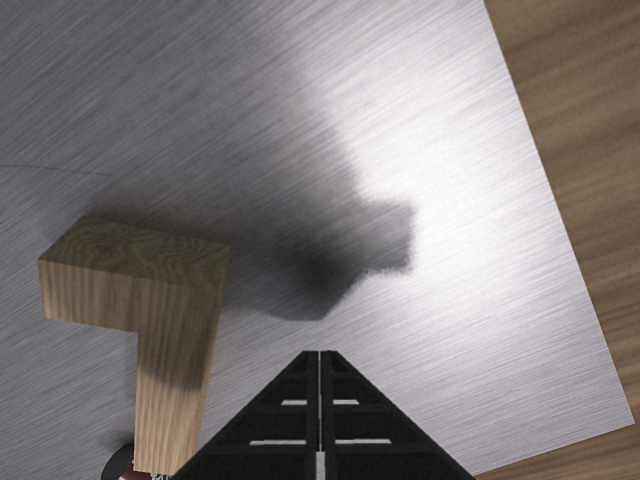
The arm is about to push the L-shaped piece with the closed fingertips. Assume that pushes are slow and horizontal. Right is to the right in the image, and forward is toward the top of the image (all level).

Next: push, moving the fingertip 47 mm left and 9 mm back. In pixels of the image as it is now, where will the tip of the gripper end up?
(171, 380)

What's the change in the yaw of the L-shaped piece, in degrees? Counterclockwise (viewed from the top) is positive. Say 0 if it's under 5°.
-27

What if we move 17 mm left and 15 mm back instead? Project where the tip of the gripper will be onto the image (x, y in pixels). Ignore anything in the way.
(266, 392)
